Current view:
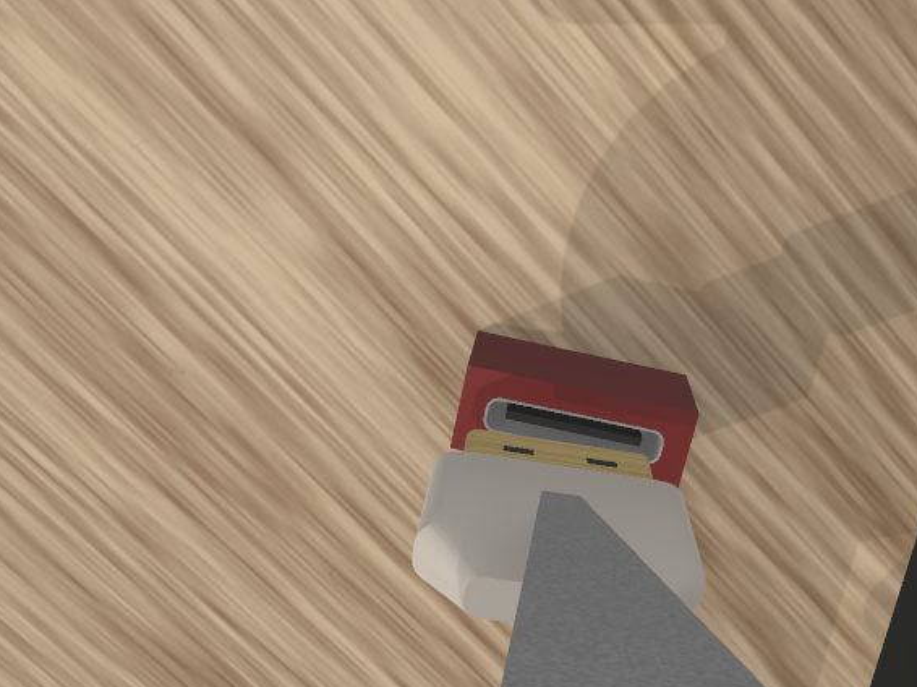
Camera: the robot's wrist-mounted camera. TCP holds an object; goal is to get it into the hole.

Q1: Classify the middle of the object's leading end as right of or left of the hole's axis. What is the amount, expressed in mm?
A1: 2 mm left
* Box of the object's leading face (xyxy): [466, 428, 646, 481]
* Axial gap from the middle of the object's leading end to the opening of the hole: 7 mm
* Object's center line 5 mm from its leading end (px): (557, 474)
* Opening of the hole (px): (573, 431)
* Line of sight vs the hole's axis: 27°
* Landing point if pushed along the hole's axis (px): (557, 431)

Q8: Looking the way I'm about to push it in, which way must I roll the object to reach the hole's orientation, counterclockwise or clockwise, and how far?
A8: Clockwise, 3°.

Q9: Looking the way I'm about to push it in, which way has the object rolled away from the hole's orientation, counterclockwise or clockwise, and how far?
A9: Counterclockwise, 3°.
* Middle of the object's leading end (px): (557, 455)
